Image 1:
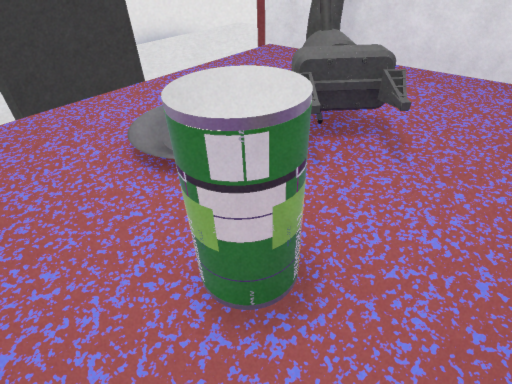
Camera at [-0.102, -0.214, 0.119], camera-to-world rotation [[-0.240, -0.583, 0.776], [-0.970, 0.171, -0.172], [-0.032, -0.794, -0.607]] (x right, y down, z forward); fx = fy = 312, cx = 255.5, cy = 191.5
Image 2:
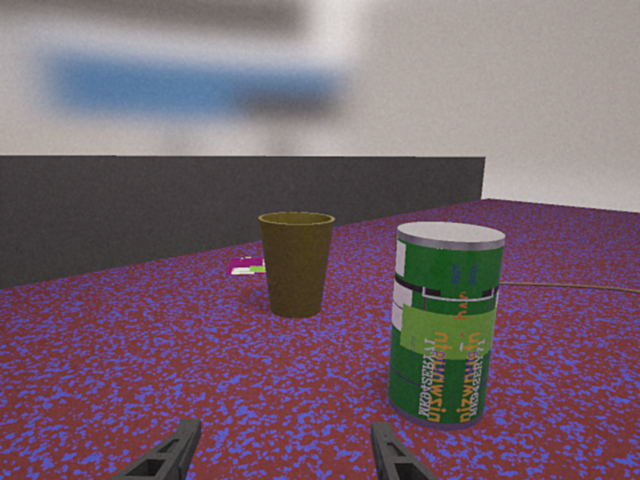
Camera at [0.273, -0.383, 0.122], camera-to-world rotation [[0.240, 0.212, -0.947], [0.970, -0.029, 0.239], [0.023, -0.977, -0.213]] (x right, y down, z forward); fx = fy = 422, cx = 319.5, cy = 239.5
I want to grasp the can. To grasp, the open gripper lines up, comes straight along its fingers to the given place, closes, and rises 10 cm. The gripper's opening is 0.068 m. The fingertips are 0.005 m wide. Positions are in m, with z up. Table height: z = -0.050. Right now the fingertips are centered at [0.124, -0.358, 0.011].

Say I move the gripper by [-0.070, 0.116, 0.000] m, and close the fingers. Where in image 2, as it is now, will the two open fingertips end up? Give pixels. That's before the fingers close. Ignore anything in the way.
[396, 330] and [504, 332]

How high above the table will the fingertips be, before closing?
0.061 m

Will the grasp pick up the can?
No.

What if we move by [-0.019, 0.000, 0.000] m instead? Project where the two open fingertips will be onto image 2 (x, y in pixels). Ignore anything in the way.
[202, 399] and [355, 402]

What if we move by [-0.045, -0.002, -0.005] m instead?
[199, 380] and [334, 382]

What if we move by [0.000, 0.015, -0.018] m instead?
[240, 460] and [401, 463]
